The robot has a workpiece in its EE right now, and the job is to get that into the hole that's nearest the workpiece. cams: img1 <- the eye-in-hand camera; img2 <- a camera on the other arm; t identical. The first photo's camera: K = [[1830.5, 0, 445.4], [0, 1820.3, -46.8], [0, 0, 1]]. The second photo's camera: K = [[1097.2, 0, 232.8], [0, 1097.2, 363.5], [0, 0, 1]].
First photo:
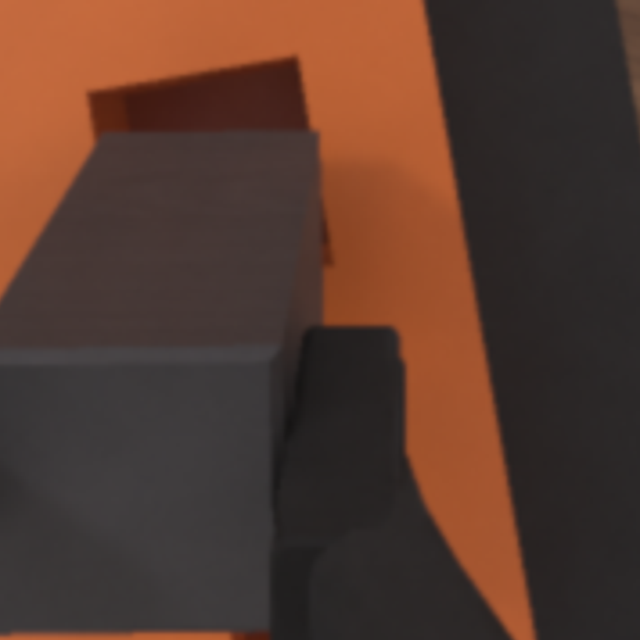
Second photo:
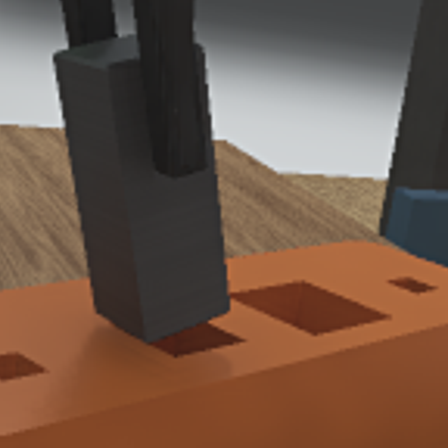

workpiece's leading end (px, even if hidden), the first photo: (215, 232)
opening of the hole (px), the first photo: (210, 178)
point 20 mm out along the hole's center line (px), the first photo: (195, 186)
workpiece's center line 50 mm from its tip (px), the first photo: (146, 444)
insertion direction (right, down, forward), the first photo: [-0.06, 0.08, 0.99]
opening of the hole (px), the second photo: (177, 332)
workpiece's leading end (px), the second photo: (162, 315)
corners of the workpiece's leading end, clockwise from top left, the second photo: (101, 315), (175, 288), (225, 314), (148, 344)
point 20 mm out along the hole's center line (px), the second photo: (188, 247)
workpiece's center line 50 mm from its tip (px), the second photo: (132, 91)
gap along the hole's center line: 5 mm
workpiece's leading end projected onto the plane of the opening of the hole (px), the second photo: (160, 335)
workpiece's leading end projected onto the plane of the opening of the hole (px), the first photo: (218, 229)
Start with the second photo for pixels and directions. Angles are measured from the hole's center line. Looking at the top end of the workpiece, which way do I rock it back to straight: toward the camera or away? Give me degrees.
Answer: Away from the camera, 6.7°
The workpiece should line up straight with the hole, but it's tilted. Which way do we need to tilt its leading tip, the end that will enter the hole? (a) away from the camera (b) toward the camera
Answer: b
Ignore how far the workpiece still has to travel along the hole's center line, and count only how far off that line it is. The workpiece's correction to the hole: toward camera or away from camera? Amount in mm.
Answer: Away from camera, 4 mm.
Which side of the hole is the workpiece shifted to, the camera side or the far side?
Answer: The camera side, 4 mm.
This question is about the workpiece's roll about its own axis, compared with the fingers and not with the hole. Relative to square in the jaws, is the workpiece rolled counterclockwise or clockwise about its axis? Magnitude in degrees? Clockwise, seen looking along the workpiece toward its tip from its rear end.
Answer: counterclockwise, 1.2 deg
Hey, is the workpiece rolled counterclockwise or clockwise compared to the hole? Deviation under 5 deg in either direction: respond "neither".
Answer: clockwise
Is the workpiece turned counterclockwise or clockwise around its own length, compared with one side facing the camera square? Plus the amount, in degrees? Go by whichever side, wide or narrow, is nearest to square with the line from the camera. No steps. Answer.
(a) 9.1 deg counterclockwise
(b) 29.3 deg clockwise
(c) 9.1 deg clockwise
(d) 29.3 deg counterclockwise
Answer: d
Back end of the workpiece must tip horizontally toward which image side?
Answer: Right
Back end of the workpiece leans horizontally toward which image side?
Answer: Left
